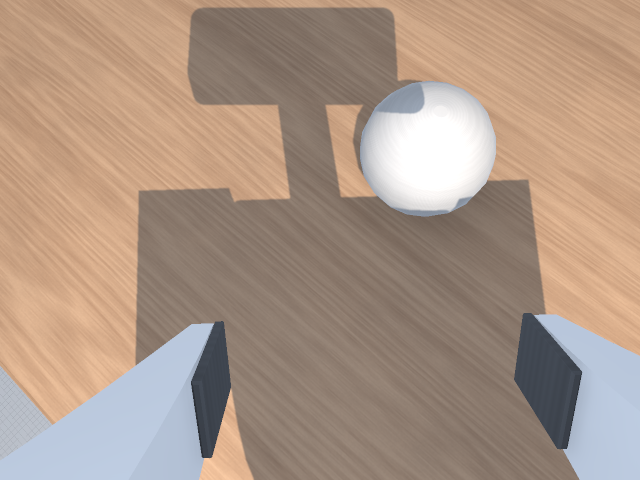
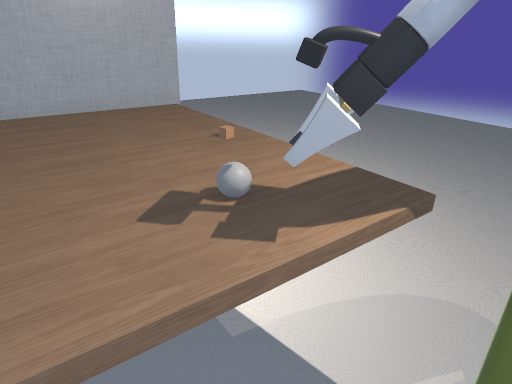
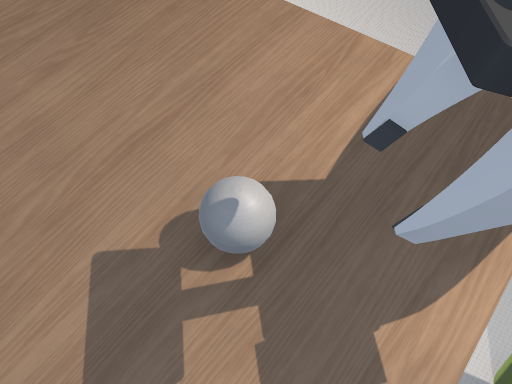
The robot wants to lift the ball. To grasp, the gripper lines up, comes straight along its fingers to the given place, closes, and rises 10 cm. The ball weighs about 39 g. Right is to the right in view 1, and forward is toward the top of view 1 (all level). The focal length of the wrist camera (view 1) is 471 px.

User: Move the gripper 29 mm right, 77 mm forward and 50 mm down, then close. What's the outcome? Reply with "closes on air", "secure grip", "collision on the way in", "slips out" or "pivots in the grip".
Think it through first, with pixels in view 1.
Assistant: Open fingertips: (347, 154) and (515, 149)
Their height above the table: 29 mm
Way in: clear.
The fingers overlap it by 20 mm from their tips.
Width at the pads: 47 mm
Once gripped, the pads press on it about 15° from head-on.
Weight: about 39 g
Center of mass: (425, 150)
The pads can hold that.
Answer: secure grip
